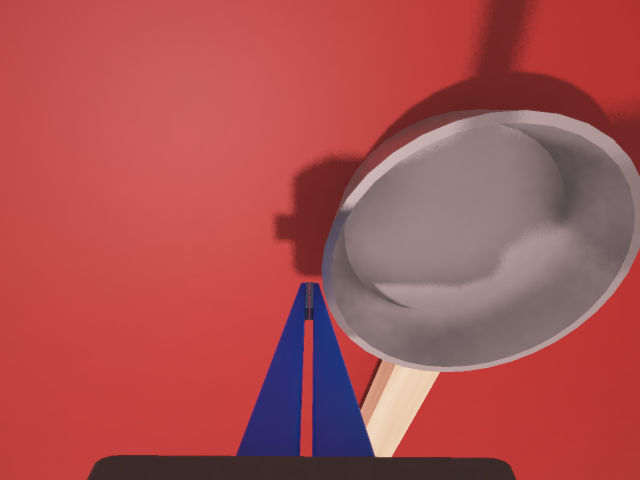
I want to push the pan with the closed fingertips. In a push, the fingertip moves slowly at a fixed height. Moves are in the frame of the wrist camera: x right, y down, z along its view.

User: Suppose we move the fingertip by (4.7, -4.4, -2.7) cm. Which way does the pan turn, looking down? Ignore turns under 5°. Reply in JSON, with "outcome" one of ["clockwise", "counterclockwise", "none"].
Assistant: {"outcome": "clockwise"}

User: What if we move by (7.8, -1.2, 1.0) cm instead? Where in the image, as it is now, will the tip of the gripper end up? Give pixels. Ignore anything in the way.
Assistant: (482, 258)
